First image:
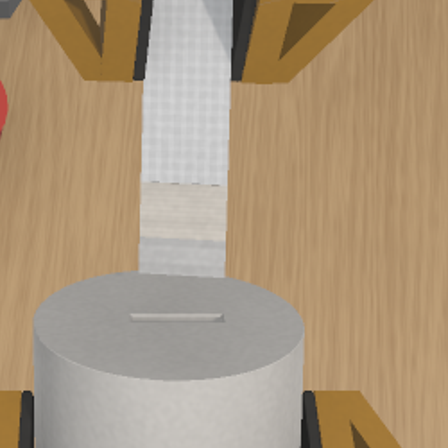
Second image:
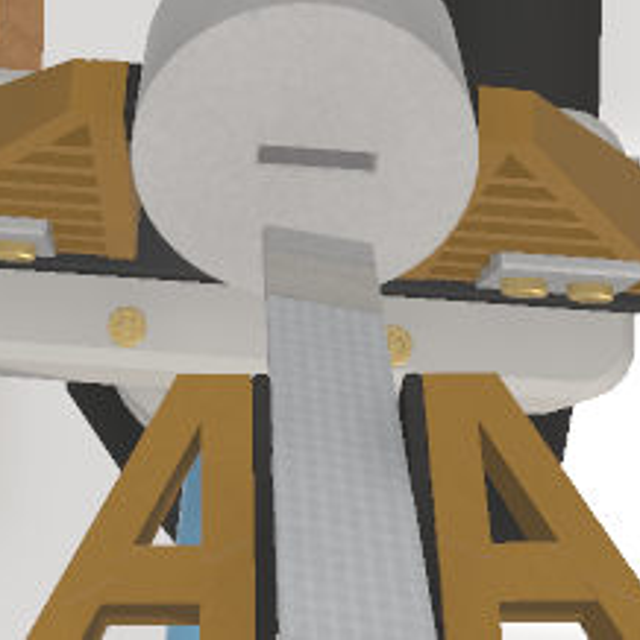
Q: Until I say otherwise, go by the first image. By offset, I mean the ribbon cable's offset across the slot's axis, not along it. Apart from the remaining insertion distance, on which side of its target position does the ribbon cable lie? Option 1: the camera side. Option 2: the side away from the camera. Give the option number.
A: 1
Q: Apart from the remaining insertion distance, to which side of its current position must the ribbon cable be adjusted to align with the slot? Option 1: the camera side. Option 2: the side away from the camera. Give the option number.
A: 2
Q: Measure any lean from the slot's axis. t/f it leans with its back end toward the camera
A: false
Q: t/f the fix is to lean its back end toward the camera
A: true
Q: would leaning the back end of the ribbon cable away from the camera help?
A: no
